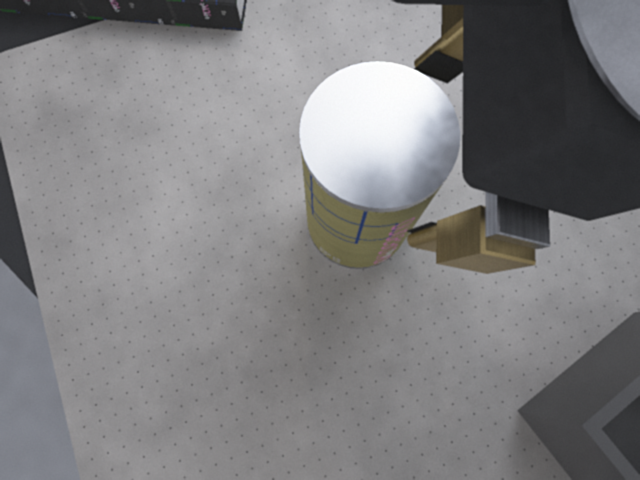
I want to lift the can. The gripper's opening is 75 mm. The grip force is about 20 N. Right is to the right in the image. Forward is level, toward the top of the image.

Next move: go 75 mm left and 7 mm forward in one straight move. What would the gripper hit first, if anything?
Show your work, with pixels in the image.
Path of the gripper's tip: (428, 152) to (257, 137)
Height above the table: 108 mm to 108 mm
Nothing is in the way.
Answer: Nothing
